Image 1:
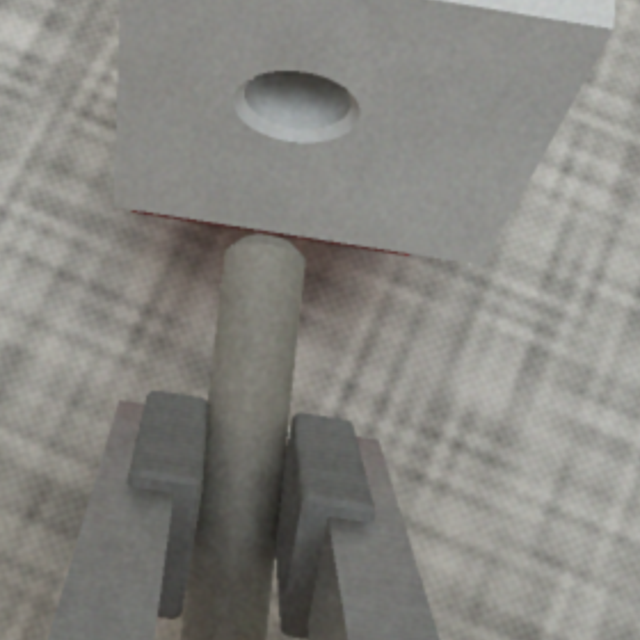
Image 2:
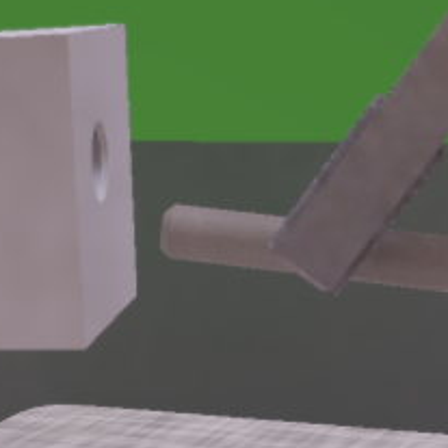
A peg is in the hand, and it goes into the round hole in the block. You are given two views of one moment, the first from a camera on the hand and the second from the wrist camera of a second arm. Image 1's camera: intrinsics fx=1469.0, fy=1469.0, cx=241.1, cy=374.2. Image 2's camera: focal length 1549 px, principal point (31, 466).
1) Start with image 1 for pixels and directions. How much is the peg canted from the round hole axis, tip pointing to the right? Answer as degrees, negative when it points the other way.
-1

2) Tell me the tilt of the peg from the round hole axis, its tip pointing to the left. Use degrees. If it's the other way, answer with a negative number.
1

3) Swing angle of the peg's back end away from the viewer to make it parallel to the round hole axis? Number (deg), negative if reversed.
-9

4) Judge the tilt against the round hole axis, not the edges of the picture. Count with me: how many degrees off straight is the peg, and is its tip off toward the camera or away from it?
9 degrees, toward the camera.

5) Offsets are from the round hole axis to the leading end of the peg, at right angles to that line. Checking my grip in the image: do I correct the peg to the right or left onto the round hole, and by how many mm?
Right, 1.2 mm

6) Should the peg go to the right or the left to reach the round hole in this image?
The right

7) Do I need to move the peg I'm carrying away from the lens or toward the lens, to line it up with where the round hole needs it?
I need to move it toward the lens.

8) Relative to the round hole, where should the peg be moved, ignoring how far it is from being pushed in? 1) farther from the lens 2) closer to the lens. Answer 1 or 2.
2

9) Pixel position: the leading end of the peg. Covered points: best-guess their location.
(266, 243)

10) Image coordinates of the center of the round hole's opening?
(296, 108)

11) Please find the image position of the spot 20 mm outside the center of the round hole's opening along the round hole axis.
(273, 279)

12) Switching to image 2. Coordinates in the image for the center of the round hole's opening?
(100, 161)

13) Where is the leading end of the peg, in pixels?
(163, 230)

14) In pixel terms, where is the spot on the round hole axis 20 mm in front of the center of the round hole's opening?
(220, 156)

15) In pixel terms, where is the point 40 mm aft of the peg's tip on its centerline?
(408, 259)

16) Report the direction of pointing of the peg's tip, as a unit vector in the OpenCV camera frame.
[-0.97, -0.15, 0.18]

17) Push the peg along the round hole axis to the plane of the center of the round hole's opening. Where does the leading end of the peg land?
(103, 231)

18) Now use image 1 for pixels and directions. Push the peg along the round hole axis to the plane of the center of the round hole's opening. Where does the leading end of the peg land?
(277, 163)
